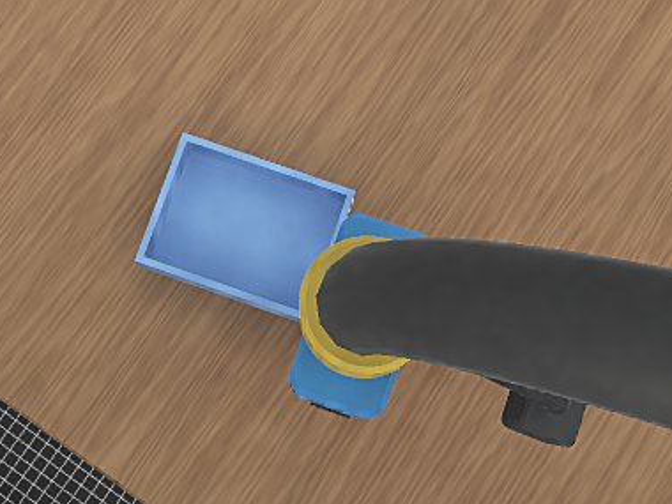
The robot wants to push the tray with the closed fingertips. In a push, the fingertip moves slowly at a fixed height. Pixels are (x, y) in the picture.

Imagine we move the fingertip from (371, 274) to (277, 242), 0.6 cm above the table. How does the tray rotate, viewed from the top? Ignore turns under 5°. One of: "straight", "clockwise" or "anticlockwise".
straight
